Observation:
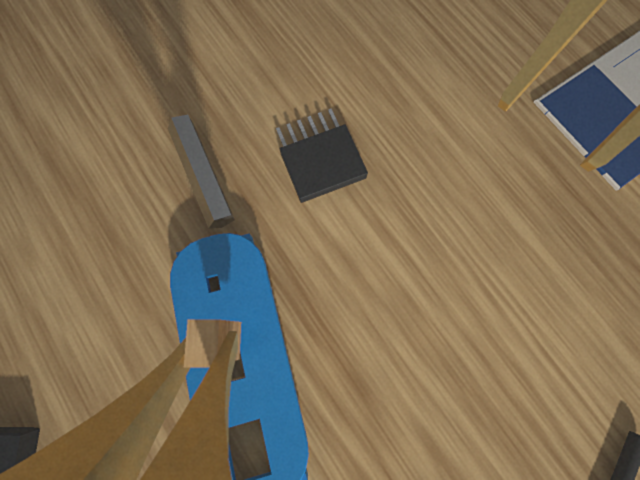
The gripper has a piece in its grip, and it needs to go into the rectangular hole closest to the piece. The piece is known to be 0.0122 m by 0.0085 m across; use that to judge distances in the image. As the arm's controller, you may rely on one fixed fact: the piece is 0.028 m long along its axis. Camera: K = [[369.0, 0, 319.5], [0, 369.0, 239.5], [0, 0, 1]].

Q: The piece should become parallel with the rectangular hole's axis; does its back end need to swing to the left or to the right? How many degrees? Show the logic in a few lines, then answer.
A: Tip at (227, 340)
20 mm back along its center line: (210, 342)
If it were straight, that would be at (210, 342)
The difference has a component of 0.0 px to the right
At about 3.49 px/mm, that's 0.0 / 3.49 = 0.0 mm
Its back end leans asin(0.0 / 20) = 0° that way
Answer: 0°
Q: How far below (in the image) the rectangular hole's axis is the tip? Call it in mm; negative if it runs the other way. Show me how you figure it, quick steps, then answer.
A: Tip at (227, 340), rectangular hole at (229, 363)
Gap along the axis ≈ 13.0 mm
Pushed straight in, it lands at (236, 339)
Its miss has a component of 23.7 px toward the top of the picture
Scale that way ≈ 2.82 px/mm
Offset = 23.7 / 2.82 = 8.4 mm
Answer: -8.4
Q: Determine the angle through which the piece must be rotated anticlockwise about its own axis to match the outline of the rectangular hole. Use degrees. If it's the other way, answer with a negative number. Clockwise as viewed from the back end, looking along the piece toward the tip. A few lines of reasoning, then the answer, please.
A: Across its tip, its midline runs from (226, 359) to (228, 322)
Matched to the rectangular hole, that would run from (231, 358) to (224, 322)
So it's rolled about 15° clockwise
Answer: 15
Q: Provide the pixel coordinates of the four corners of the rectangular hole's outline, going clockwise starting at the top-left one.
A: (213, 348), (238, 341), (245, 377), (220, 385)
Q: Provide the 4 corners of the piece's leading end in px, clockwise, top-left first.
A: (216, 322), (241, 322), (239, 359), (214, 359)
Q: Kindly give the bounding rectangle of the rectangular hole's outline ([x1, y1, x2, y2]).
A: [213, 341, 245, 385]
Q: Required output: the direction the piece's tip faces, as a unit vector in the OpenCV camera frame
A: [0.00, 0.24, 0.97]
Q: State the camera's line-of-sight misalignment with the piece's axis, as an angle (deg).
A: 14°
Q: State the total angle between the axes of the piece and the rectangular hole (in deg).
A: 0°
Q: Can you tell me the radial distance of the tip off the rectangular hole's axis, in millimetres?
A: 8.7 mm
